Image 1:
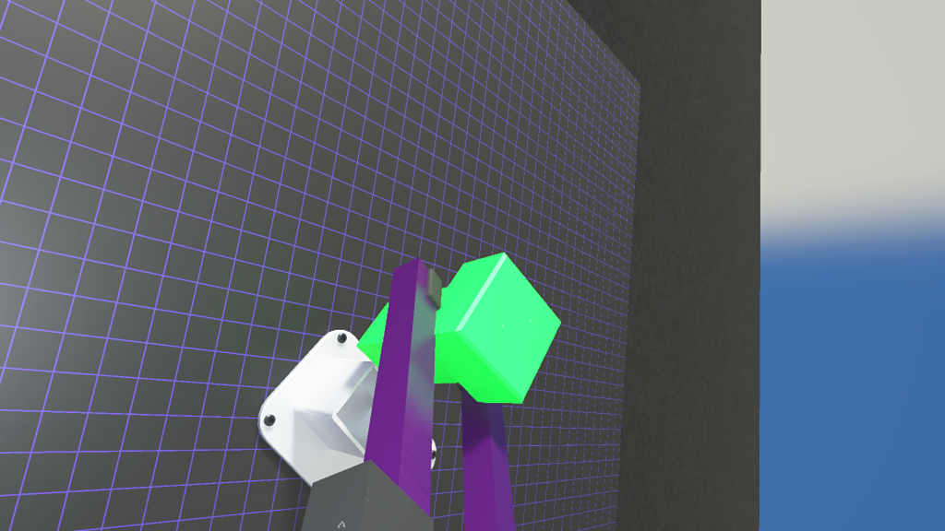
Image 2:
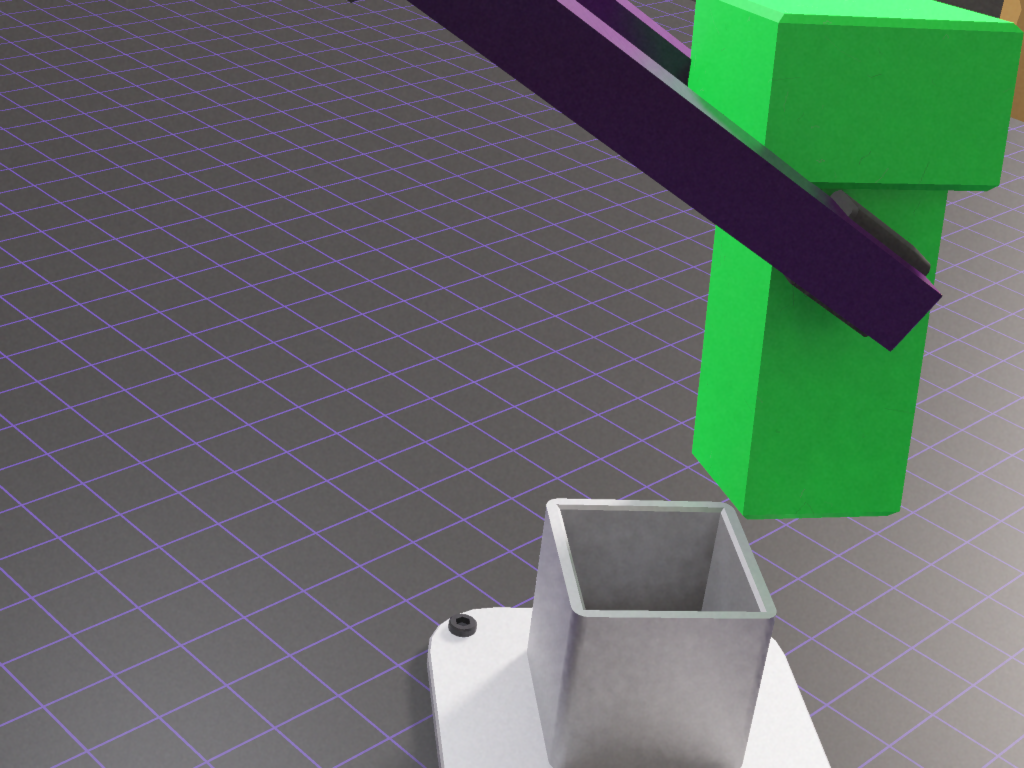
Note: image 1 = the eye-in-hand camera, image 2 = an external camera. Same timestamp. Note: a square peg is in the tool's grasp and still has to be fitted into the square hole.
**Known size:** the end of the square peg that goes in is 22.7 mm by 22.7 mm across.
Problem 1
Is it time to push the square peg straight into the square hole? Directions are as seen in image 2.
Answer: No. Tilt the square peg's back end 4° right and 9° towards the camera, pivoting on its tip. Turn it 4° clockwise, as seen from its back end. Shift the square peg 0.0161 m left and 0.0206 m towards the camera. Then slide it straight in.
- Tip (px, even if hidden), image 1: x=390, y=342
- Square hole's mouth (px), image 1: x=373, y=410
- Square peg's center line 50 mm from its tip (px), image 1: x=475, y=331
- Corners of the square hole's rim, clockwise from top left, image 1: x=375, y=367, x=405, y=406, x=371, y=454, x=336, y=415
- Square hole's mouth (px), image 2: x=657, y=556
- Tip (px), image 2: x=791, y=488
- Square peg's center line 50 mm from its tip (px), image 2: x=835, y=139
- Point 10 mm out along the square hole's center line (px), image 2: x=668, y=493
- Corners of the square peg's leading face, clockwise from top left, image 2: x=701, y=463, x=831, y=460, x=887, y=516, x=747, y=519
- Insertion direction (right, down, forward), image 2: [-0.10, 0.87, 0.48]
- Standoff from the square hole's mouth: 0.0020 m
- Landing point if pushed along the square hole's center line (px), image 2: x=788, y=500
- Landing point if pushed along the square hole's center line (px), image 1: x=387, y=342

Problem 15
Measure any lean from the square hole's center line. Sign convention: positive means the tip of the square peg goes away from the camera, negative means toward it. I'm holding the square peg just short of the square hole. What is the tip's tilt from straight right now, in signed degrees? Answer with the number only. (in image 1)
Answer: 9

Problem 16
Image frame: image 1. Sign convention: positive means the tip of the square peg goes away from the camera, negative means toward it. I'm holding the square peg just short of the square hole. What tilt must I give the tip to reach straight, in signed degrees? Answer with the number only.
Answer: -9
